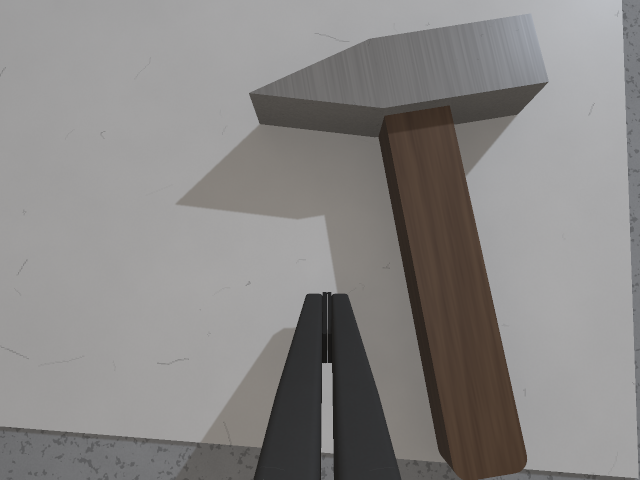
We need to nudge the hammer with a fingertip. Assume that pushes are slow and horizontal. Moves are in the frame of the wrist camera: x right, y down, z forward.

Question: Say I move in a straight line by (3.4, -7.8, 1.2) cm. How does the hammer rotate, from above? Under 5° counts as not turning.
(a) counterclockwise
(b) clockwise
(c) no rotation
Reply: a

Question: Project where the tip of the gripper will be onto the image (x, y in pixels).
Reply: (401, 129)
